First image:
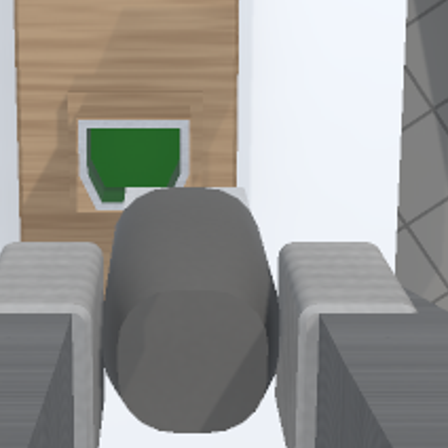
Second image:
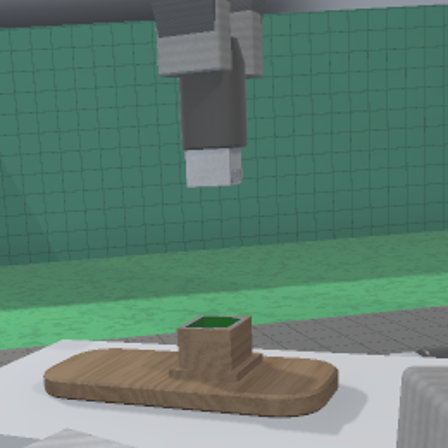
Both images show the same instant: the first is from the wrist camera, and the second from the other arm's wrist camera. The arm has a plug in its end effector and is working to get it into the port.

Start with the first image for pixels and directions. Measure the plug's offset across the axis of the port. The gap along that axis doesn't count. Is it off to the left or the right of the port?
right
